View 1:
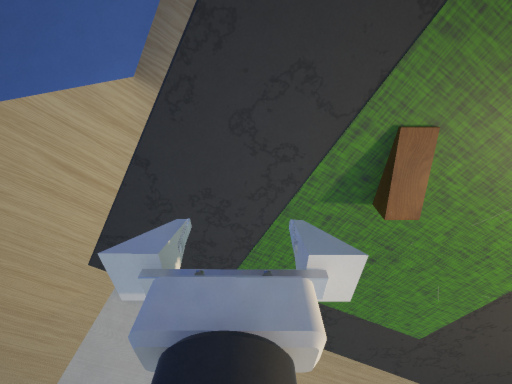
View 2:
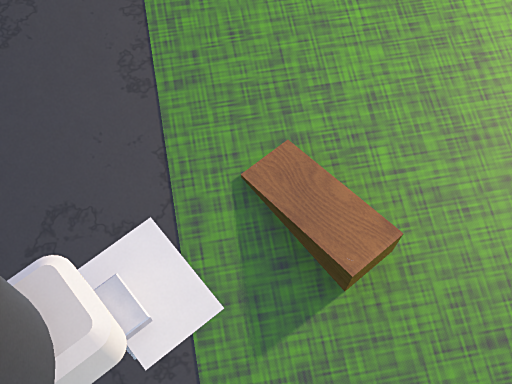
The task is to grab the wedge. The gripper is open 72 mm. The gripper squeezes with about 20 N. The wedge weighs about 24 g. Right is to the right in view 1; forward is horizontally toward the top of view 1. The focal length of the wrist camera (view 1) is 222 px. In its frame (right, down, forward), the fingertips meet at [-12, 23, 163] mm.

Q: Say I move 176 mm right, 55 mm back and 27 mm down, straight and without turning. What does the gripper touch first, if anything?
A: Nothing

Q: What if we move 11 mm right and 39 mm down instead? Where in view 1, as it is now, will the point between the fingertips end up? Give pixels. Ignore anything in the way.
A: [255, 194]

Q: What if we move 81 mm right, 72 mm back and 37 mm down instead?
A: [321, 253]
